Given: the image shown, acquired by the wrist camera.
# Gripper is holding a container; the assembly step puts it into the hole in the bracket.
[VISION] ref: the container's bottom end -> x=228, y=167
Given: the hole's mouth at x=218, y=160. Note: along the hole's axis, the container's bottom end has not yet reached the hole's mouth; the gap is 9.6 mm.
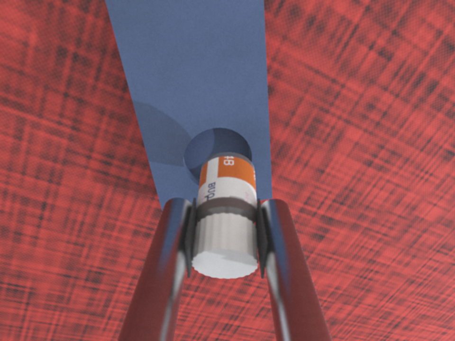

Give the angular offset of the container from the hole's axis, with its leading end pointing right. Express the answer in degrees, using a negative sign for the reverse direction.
13

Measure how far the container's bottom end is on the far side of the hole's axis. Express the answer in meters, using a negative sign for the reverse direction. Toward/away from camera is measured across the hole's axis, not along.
-0.0004

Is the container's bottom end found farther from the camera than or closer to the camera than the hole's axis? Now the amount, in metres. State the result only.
closer, 0.0004 m

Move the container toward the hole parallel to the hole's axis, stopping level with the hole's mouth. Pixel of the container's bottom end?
x=225, y=157

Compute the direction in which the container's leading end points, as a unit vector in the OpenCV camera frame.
[0.03, -0.72, 0.69]

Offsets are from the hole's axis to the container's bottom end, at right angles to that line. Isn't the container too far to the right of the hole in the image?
Yes

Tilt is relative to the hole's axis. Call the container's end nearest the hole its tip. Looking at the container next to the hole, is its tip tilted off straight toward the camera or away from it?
Its tip is tilted off toward the camera.

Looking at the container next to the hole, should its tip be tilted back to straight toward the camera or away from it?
Its tip should be tilted back away from the camera.

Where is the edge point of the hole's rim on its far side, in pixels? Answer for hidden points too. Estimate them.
x=226, y=188

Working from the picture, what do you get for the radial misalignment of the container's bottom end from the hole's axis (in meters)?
0.0032 m
